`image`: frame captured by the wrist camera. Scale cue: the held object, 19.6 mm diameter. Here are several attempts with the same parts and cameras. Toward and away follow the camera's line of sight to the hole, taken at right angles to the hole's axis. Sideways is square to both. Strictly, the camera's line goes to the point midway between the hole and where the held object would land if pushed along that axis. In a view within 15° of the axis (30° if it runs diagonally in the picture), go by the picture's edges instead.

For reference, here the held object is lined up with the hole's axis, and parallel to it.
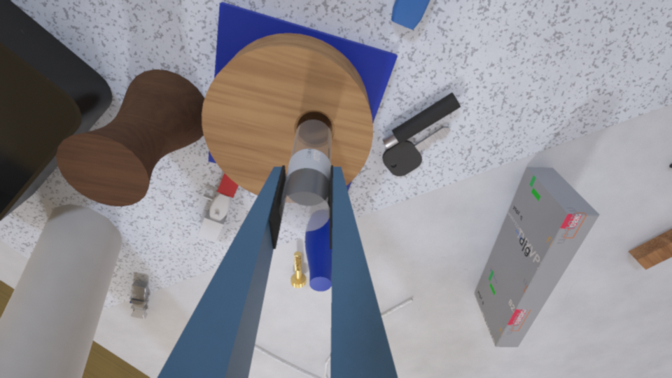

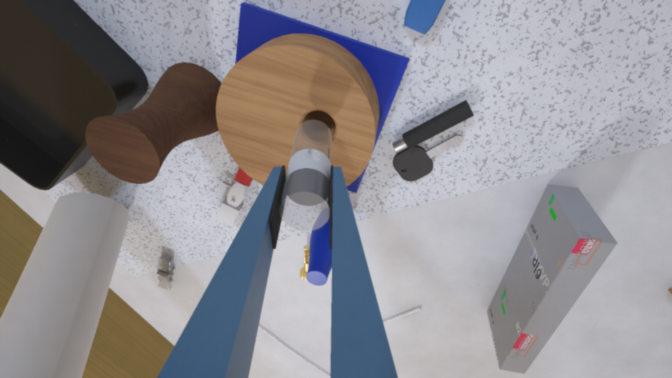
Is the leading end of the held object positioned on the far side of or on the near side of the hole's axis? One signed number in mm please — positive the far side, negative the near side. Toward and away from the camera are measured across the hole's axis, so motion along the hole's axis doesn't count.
-1.8
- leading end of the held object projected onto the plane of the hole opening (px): (319, 125)
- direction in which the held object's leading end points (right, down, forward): [0.00, -0.57, 0.82]

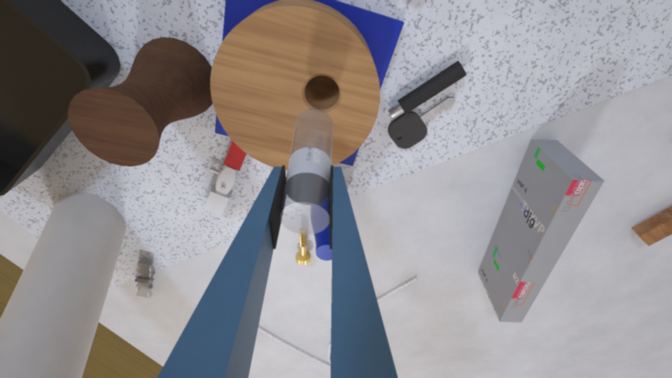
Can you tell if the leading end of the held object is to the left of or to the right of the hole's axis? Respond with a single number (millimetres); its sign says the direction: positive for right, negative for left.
-2.3
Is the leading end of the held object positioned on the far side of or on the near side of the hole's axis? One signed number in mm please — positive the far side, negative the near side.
8.9
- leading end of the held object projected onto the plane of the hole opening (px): (316, 108)
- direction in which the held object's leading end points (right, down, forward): [0.01, -0.70, 0.71]

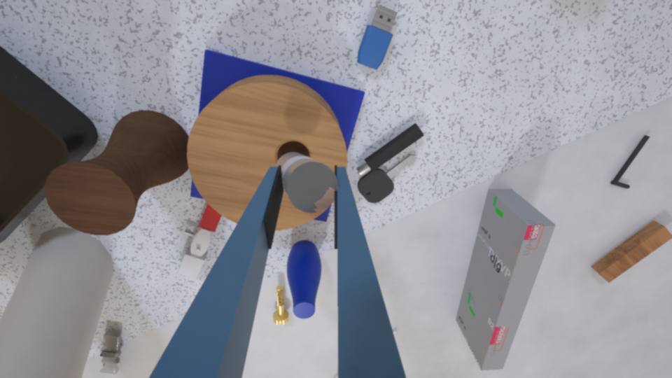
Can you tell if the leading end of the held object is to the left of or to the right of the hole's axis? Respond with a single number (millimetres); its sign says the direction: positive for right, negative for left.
0.2
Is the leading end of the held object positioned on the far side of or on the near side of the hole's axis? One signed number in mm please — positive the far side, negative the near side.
-0.1
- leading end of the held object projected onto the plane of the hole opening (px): (293, 157)
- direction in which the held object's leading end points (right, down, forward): [-0.23, -0.16, 0.96]
